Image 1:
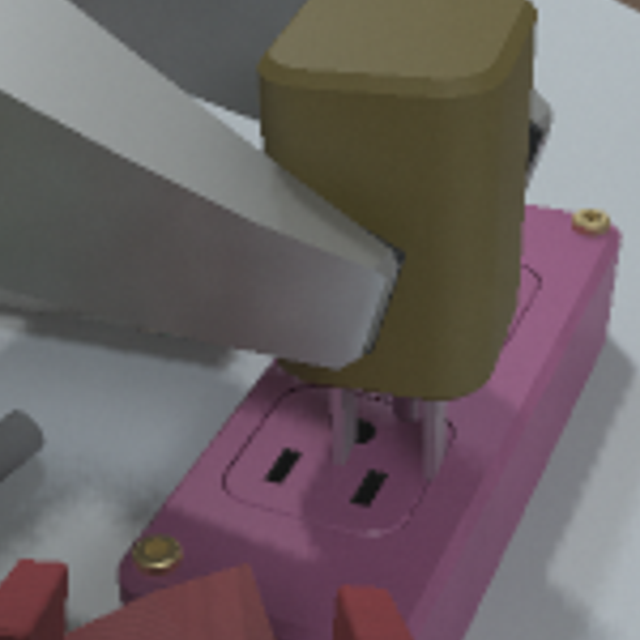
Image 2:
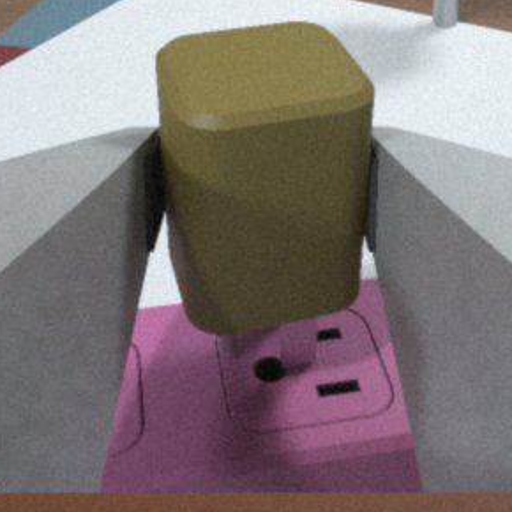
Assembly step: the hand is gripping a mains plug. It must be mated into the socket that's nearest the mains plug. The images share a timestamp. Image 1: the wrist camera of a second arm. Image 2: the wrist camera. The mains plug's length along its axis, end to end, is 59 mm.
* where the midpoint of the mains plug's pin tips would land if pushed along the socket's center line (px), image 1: (398, 440)
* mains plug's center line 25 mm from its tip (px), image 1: (399, 284)
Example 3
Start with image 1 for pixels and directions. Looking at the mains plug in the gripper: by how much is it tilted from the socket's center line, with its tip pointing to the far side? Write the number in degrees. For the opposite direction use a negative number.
-1
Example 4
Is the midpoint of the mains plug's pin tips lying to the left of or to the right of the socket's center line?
right
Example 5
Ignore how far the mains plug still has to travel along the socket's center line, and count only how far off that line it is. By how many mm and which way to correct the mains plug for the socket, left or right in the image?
8 mm left
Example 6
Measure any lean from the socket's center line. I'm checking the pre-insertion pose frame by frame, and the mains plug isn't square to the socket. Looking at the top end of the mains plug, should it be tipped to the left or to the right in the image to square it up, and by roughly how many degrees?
To the right, about 2°
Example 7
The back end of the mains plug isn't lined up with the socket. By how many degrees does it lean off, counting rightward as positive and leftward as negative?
-2°
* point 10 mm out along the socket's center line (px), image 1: (340, 397)
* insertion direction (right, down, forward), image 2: [0.01, 0.88, 0.47]
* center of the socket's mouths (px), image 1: (339, 455)
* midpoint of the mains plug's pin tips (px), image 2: (261, 342)
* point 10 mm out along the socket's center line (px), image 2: (302, 323)
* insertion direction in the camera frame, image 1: [0.05, 0.76, 0.65]
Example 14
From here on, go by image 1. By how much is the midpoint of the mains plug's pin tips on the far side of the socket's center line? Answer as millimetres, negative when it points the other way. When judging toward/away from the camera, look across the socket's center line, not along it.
4
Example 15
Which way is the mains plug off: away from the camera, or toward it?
away
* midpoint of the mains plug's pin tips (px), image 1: (398, 438)
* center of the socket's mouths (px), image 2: (301, 364)
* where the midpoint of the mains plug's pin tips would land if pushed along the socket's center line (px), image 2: (261, 343)
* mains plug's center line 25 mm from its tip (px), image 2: (261, 238)
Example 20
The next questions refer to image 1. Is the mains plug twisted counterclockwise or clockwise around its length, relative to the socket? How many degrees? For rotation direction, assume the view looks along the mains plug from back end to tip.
6 degrees counterclockwise
